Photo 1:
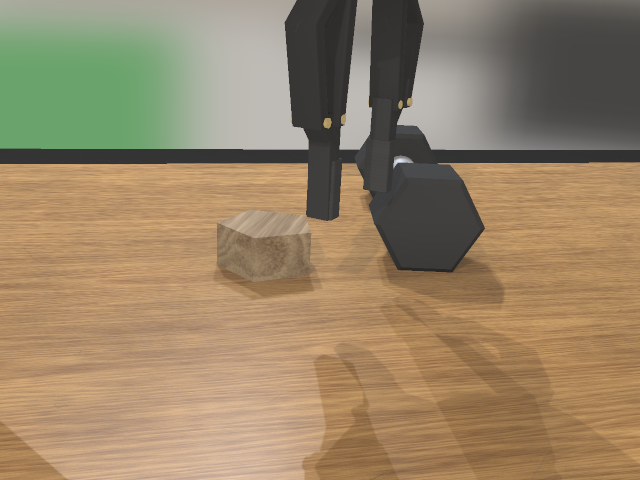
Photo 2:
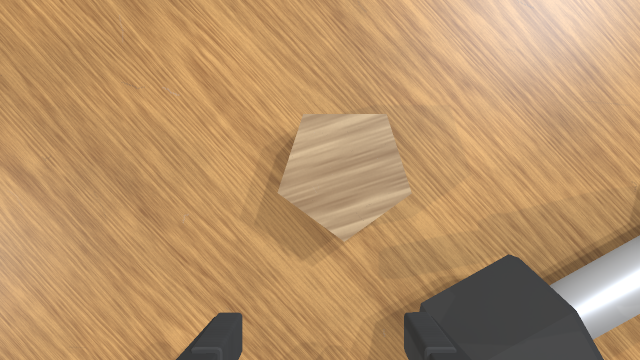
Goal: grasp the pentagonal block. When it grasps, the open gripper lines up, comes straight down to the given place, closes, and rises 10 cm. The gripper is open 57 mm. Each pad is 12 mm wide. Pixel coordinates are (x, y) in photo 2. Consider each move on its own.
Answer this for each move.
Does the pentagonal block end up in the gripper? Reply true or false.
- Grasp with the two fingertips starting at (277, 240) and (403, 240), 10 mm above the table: false
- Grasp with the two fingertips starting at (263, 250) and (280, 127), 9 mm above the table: false
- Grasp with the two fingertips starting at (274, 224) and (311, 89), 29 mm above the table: false
